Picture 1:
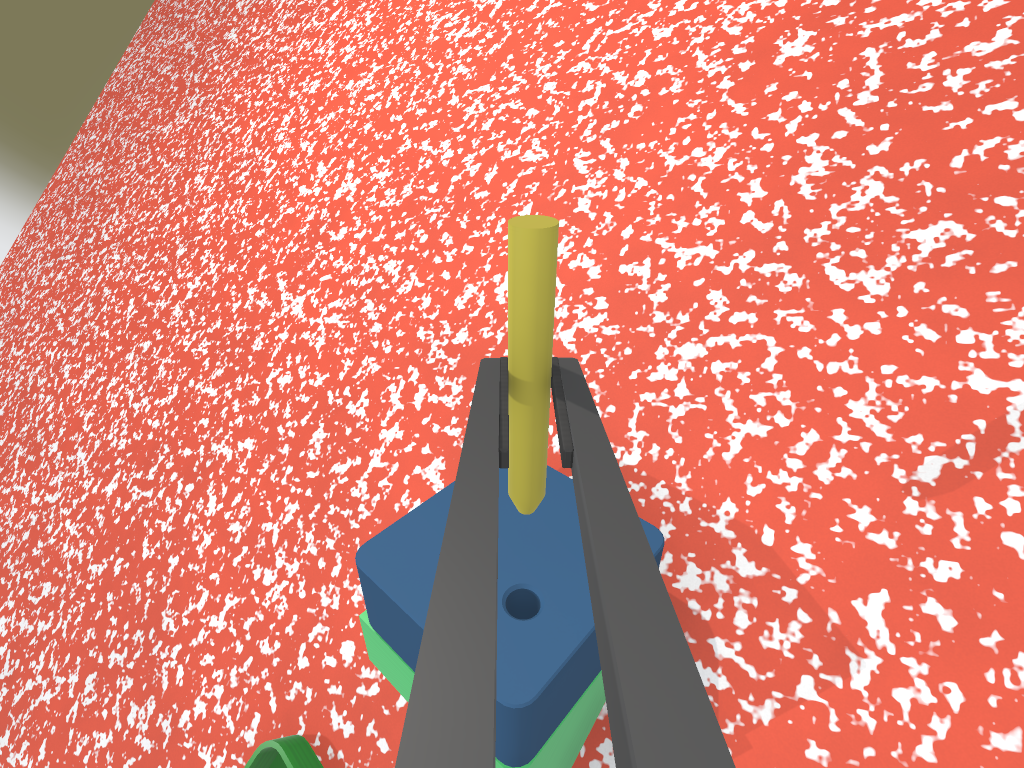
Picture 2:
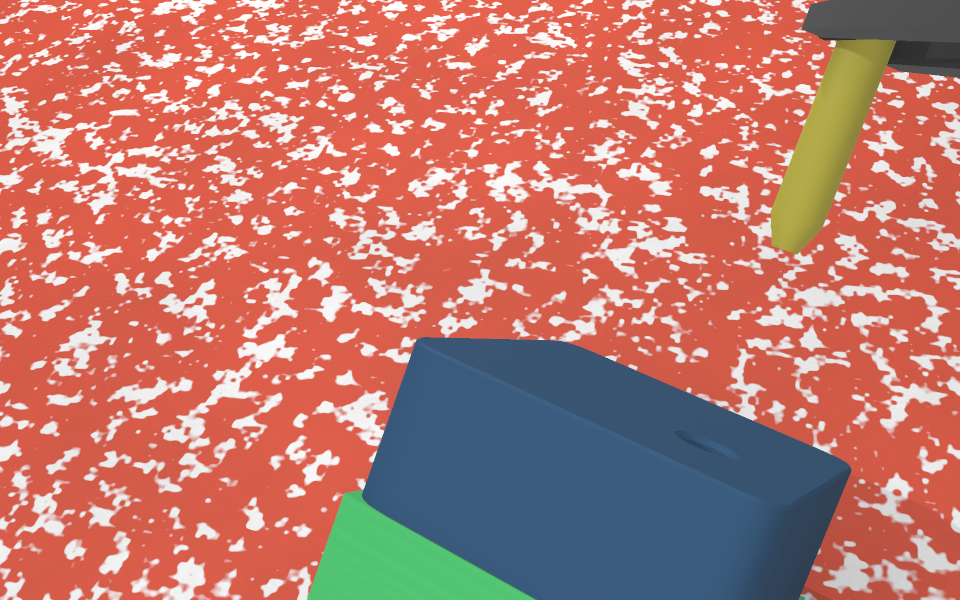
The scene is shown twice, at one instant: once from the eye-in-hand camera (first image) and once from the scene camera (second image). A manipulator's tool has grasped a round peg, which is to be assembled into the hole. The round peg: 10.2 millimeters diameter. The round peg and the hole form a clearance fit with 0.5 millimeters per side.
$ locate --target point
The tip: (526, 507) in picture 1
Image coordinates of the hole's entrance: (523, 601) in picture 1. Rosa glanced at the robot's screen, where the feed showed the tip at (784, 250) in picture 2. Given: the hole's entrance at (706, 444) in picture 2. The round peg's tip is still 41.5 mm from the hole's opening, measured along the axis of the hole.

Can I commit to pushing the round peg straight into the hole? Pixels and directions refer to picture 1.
Yes. It's lined up and straight, so push it straight in.
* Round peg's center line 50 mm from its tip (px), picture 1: (530, 350)
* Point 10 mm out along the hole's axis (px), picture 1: (523, 581)
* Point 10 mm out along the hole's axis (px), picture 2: (724, 398)
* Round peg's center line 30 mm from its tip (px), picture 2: (842, 103)
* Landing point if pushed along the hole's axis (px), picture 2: (707, 445)
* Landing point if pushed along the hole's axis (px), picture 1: (524, 601)
